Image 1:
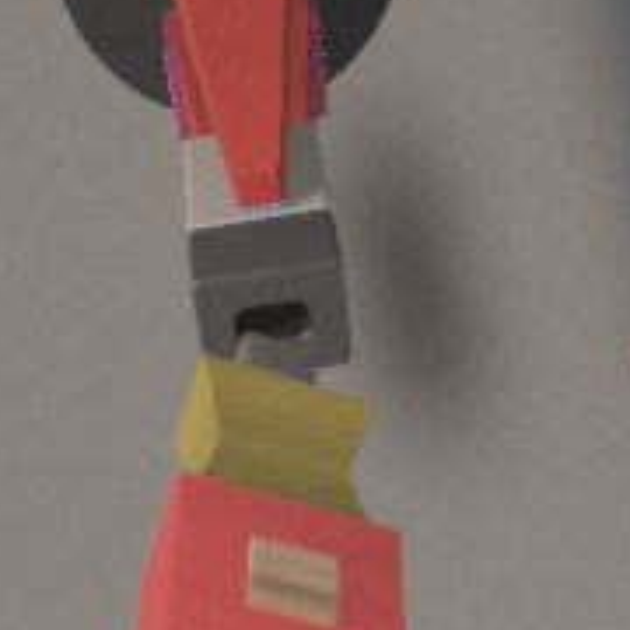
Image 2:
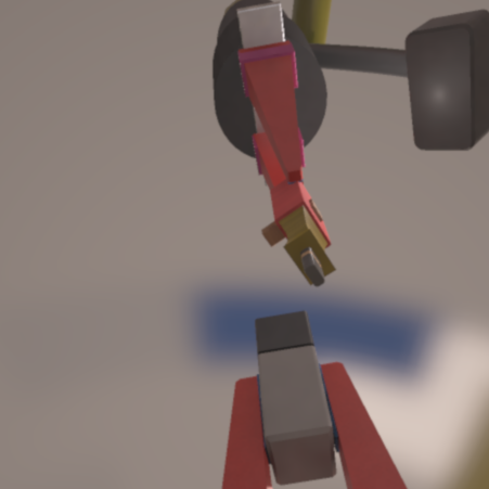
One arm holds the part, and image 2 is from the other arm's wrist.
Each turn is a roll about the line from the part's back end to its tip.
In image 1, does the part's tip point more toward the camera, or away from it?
Away
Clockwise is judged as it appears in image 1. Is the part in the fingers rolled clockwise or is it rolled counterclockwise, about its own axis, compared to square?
Clockwise
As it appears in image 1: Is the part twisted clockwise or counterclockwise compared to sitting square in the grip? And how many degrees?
25 deg clockwise
